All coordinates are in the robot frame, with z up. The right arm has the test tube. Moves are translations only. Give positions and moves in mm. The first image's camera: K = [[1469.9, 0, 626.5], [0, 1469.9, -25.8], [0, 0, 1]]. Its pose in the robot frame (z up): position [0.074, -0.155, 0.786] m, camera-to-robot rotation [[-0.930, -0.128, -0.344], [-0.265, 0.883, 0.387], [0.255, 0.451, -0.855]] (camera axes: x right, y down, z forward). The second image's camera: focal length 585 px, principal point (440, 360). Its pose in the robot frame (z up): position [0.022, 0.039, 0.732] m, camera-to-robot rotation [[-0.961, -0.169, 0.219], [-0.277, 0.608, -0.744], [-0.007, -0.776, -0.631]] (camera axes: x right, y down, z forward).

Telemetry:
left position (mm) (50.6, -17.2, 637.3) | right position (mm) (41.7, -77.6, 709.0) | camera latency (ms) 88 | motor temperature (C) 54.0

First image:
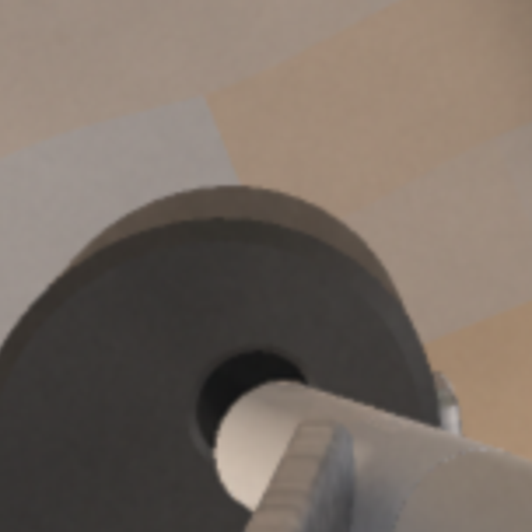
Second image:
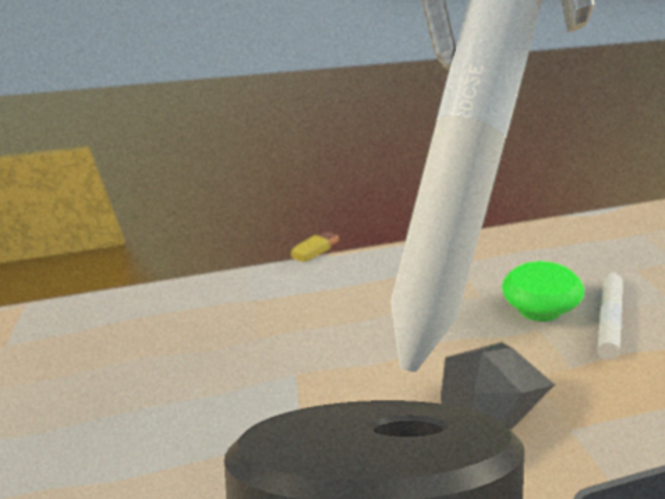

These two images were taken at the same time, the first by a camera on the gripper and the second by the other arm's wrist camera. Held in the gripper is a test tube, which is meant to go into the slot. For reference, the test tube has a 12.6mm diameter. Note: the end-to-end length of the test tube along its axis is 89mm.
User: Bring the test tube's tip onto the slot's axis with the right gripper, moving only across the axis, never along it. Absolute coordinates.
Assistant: (41.7, -77.6, 709.0)
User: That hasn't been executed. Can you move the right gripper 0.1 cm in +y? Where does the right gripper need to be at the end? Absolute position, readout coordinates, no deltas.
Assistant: (41.7, -76.6, 709.0)
